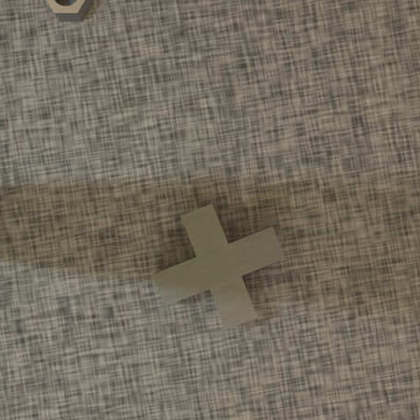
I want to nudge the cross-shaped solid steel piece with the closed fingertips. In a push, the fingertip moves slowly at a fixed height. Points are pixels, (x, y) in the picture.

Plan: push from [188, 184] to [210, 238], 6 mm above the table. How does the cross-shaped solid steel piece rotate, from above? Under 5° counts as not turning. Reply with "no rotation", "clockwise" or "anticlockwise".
no rotation
